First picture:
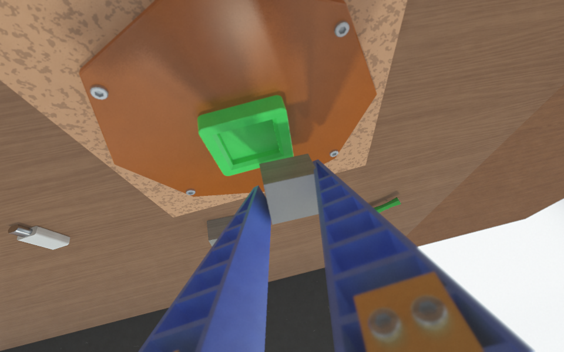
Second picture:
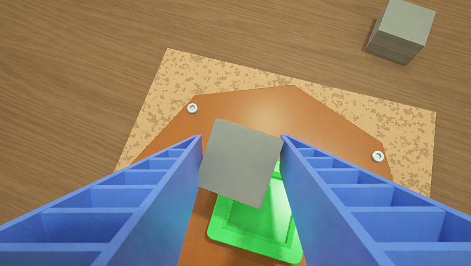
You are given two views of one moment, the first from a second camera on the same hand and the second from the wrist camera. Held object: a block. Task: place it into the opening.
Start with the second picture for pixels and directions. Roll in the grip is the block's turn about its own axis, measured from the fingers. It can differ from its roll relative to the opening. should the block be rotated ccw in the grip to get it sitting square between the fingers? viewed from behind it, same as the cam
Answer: yes

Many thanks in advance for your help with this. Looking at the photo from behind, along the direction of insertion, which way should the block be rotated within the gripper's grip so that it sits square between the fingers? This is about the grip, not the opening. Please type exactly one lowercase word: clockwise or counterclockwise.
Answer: counterclockwise

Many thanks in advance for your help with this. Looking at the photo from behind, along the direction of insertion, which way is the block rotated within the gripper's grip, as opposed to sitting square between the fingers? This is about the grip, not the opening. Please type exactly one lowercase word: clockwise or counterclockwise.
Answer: clockwise

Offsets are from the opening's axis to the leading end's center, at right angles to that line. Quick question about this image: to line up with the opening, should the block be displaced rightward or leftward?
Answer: It should be displaced rightward.

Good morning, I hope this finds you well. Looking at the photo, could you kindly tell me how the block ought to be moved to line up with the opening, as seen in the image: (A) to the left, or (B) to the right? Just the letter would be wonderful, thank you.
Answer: B

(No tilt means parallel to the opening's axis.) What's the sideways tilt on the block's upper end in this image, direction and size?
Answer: Left, 7°

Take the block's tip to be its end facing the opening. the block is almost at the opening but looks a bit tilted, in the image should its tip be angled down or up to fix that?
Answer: its tip should be angled down.

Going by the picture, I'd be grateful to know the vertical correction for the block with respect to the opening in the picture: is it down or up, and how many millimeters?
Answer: Down, 18.5 mm

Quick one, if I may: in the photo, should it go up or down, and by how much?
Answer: Down, 18.5 mm

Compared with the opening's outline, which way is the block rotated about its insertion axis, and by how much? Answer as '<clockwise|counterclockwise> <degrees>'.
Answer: clockwise 4
